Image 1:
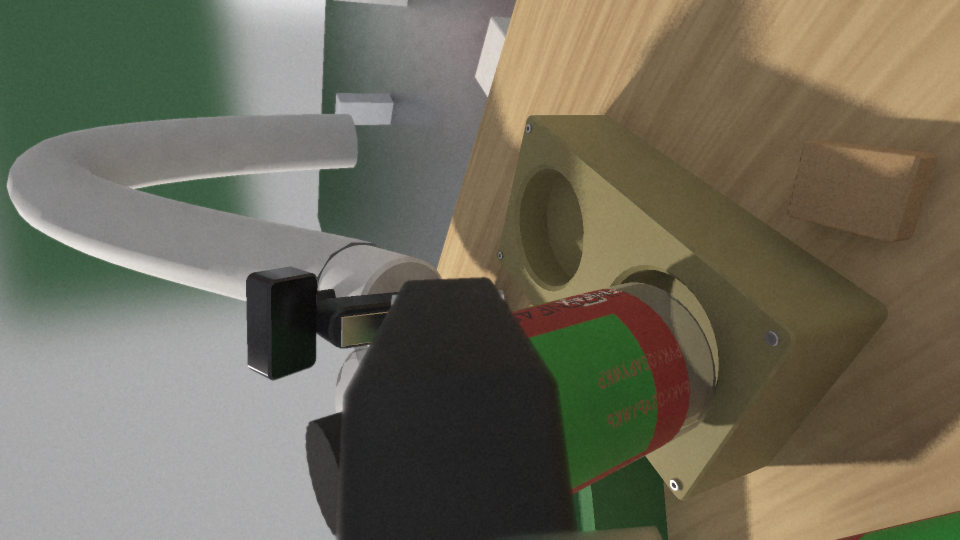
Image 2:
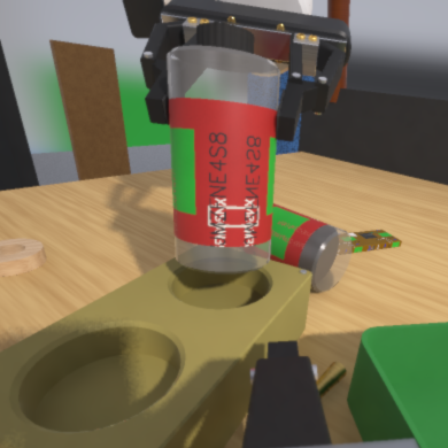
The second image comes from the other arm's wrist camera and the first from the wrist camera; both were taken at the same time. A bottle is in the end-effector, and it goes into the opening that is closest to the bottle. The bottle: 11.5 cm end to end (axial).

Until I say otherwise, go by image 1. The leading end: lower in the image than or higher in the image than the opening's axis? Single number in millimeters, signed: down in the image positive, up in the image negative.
4
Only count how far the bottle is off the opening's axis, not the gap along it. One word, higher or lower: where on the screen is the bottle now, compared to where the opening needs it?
lower
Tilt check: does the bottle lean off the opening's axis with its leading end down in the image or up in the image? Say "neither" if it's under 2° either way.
Up
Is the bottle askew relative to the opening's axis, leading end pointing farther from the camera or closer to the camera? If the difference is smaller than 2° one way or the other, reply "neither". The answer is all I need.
Farther
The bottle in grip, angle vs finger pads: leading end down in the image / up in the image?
Down
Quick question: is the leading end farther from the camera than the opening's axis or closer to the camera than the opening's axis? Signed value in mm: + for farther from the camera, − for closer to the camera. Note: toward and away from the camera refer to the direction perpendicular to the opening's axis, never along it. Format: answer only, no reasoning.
-7
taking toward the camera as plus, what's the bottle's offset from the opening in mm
+7 mm
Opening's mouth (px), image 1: [652, 345]
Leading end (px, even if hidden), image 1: [646, 358]
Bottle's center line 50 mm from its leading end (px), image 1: [538, 398]
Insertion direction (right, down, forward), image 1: [0.90, -0.13, 0.42]
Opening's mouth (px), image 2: [221, 280]
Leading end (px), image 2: [224, 259]
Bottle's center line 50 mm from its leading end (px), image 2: [224, 172]
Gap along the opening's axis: 10 mm
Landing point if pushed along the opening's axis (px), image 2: [224, 273]
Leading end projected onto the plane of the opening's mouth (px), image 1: [667, 352]
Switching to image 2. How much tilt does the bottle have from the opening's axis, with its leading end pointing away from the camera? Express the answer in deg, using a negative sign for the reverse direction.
-9.3
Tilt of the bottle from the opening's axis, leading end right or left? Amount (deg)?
Left, 1.0°
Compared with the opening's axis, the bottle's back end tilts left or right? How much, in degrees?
Right, 1.0°
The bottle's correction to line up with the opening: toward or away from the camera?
Toward
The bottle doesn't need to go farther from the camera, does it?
No, it doesn't.
